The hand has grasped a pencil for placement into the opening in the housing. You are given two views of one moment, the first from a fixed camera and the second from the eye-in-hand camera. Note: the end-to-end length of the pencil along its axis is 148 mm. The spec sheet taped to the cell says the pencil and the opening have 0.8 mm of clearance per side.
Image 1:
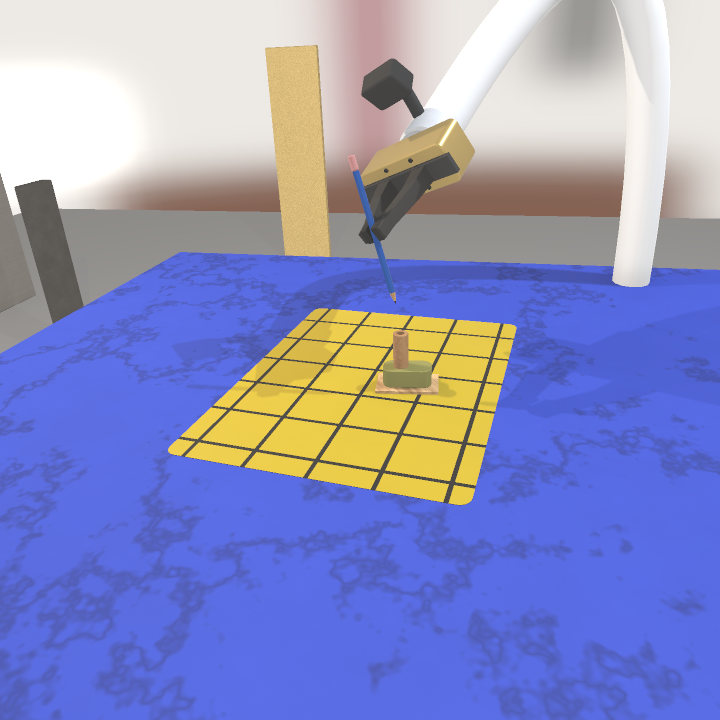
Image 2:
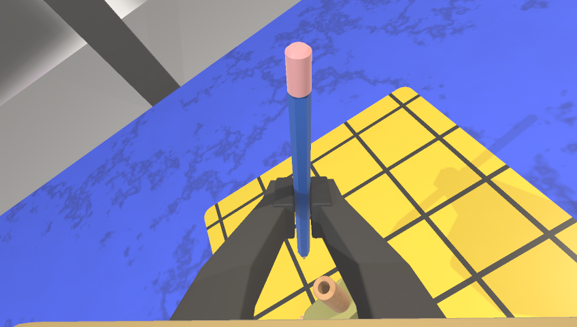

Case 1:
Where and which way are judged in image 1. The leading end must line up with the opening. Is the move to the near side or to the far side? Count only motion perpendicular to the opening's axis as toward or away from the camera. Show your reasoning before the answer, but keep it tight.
Image 1: leading end at (395, 303), opening at (400, 333)
Image 2: leading end at (303, 258), opening at (323, 287)
Let g be the gap along the axis, d the offset away from image 1's camera, and s the offset to the right in image 1
s ≈ -4.4 mm
In image 1 it looks 29.5 mm out along the axis: 0.92 g + 0.4 d = 29.5
In image 2 it looks 19.5 mm out along the axis: 0.41 g - 0.91 d + 0.11 s = 19.5
Solving: g = 34.8 mm, d = -6.3 mm
Answer: Far side
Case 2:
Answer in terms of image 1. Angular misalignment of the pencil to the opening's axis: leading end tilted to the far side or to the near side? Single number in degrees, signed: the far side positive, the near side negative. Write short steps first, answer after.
If it were straight, the pencil would be seen about 69° from end-on
It's seen about 83° from end-on
Its tail end leans 83 - 69 = 14° to the far side, so its leading end points to the near side
Answer: -14
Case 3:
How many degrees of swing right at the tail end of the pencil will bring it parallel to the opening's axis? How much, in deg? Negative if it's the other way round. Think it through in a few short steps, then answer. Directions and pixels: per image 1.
Leading end at (395, 303)
50 mm back along its center line: (381, 255)
If it were straight, that would be at (395, 254)
The difference has a component of 14.1 px left
At about 1.03 px/mm, that's 14.1 / 1.03 = 13.7 mm
Its tail end leans asin(13.7 / 50) = 16° that way, so its leading end points right
Answer: 16
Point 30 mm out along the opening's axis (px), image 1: (400, 305)
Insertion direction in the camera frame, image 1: [0.04, 0.90, 0.44]
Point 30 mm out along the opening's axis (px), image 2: (307, 273)
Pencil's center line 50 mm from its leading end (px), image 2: (302, 221)
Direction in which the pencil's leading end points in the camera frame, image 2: [0.05, 0.60, 0.80]
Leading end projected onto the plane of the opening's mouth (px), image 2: (322, 276)
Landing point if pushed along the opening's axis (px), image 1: (396, 335)
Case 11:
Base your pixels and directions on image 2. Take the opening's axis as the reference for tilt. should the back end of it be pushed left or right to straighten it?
left
